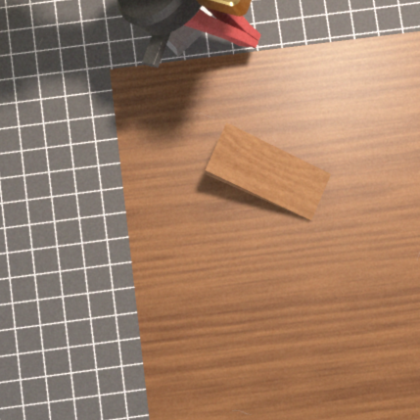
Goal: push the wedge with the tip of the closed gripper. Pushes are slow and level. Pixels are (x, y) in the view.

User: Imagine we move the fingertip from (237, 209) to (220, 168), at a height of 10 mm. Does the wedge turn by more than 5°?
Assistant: Yes.
